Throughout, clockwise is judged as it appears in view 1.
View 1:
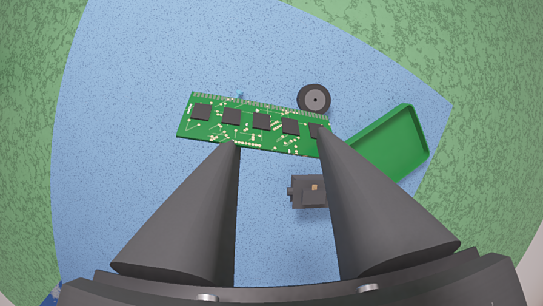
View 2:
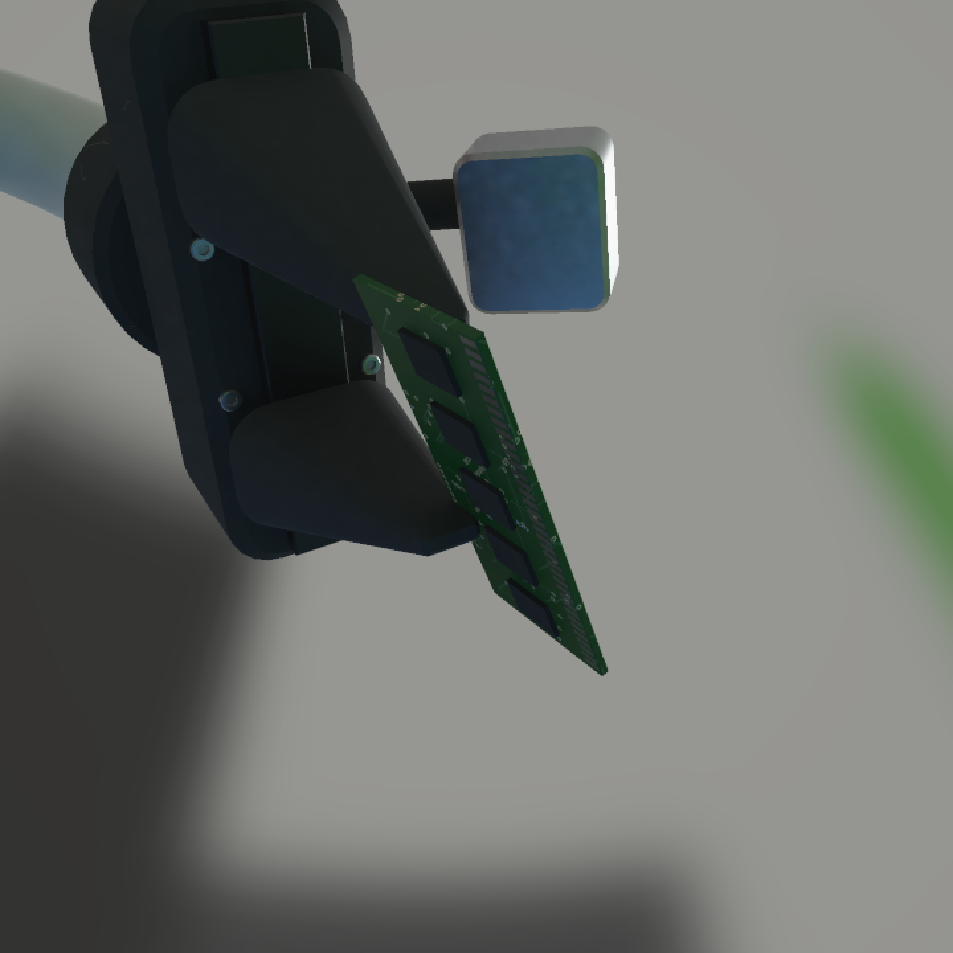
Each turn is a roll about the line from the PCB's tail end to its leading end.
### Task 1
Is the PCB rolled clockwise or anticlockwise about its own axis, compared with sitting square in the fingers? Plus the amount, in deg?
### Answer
clockwise, 18°

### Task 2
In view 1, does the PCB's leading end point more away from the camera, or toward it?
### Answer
away

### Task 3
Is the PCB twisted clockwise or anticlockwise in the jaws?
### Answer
clockwise
